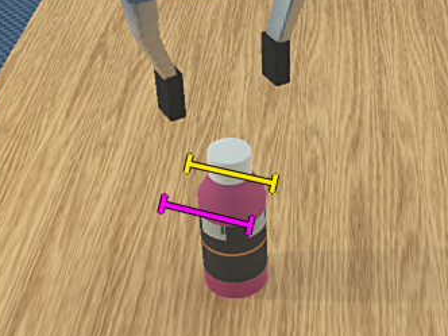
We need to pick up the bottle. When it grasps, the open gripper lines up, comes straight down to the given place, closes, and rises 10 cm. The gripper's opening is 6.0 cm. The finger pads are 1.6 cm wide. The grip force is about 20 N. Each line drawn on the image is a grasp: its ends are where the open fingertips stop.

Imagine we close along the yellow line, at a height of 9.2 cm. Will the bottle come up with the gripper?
Yes.
